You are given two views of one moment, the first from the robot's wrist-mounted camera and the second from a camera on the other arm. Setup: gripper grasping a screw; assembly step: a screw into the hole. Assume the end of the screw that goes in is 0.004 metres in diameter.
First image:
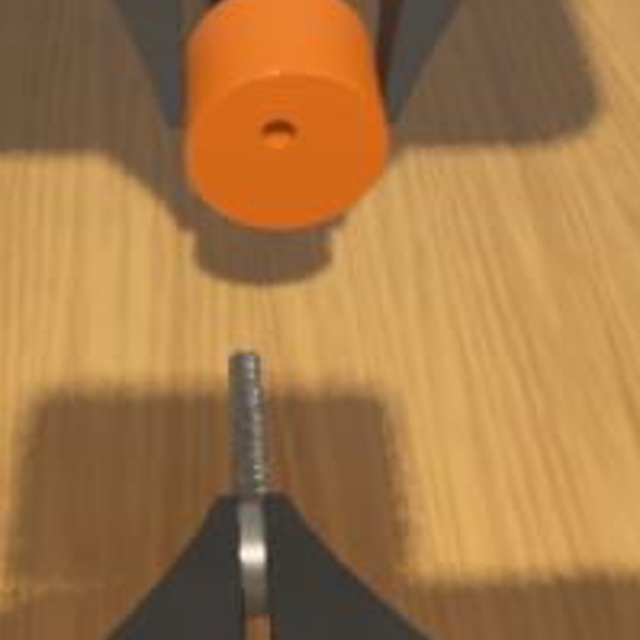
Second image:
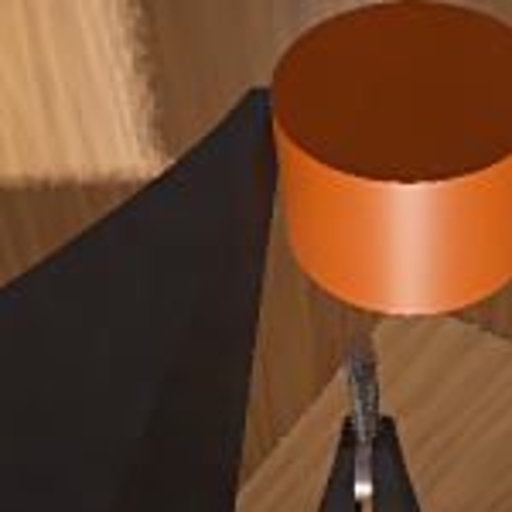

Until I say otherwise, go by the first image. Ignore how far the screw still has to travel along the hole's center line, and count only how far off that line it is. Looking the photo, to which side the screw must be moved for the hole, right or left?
Right

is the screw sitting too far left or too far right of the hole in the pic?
too far left

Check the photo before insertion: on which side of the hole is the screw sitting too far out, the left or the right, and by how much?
The left, 6.2 mm

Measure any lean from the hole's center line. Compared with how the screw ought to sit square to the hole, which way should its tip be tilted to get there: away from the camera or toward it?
Away from the camera

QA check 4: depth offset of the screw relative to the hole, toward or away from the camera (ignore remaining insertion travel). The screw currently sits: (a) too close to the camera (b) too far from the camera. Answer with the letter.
b

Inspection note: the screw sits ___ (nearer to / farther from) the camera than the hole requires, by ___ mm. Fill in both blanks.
Farther from, 7.4 mm

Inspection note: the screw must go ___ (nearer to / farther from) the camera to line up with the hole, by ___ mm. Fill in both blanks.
Nearer to, 7.4 mm
